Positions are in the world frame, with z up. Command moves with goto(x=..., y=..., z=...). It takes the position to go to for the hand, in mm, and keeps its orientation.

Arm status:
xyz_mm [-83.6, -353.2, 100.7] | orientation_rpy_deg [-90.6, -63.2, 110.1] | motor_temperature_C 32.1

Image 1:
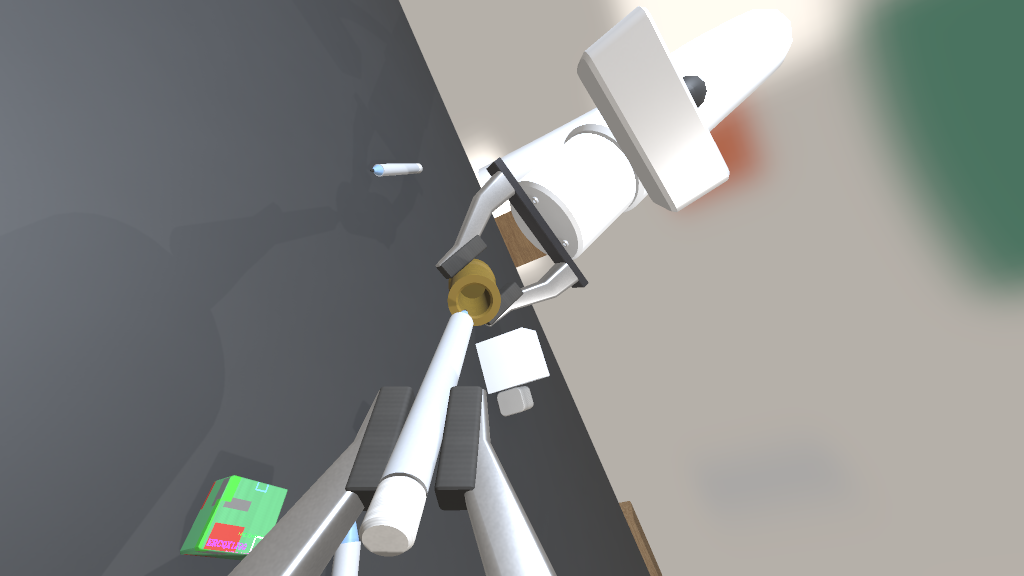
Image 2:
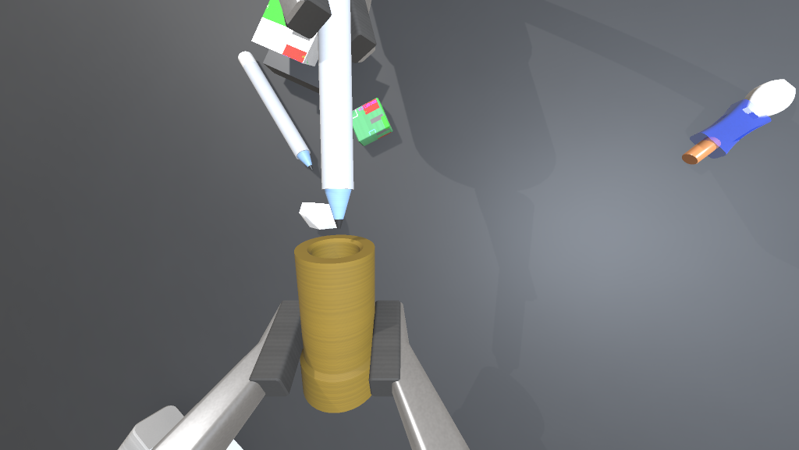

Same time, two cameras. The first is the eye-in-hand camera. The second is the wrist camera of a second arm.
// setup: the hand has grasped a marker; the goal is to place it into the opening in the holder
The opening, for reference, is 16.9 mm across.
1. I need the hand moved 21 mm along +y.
goto(x=-83.6, y=-332.2, z=100.7)
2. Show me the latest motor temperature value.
32.1 C
